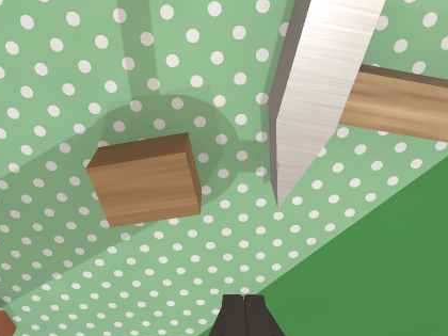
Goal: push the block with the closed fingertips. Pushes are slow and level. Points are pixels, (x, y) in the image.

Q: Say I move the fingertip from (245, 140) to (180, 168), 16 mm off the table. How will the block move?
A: It slides along with almost no turn.
